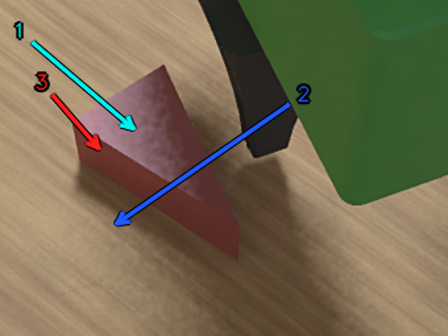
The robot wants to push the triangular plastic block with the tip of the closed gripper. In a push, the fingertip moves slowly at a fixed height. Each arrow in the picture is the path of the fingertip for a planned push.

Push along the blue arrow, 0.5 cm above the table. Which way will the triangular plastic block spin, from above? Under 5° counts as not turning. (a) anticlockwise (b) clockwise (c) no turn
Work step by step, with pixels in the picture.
The push goes from (287, 105) to (117, 223).
In the picture, it goes mostly left.
The center of mass is at (158, 154). Projected to the push's height, it's at (159, 164).
The push's line passes below the center of mass.
Pushing left, below the center of mass, turns it clockwise.
Answer: b
